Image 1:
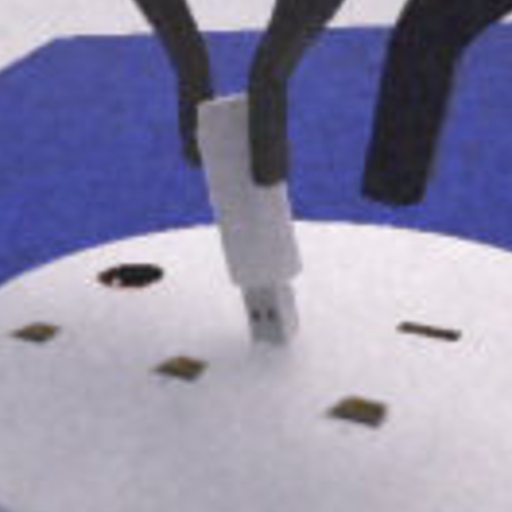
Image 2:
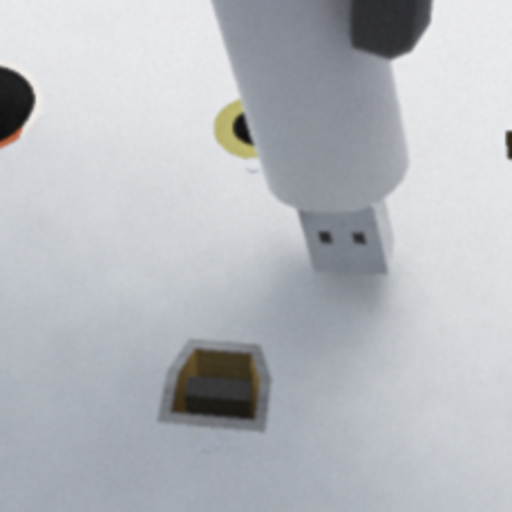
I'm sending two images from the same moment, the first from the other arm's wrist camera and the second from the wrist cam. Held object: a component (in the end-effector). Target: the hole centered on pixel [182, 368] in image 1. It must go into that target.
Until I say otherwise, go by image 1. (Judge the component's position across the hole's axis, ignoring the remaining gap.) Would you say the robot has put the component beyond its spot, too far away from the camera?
Yes
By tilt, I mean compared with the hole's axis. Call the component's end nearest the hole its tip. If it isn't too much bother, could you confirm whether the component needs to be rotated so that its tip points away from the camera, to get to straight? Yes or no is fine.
Yes
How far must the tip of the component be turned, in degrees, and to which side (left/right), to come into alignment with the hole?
10 degrees, left
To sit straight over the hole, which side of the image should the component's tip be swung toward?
Left
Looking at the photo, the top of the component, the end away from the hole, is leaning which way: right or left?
left
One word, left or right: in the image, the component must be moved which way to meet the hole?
left
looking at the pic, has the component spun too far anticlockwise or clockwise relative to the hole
clockwise
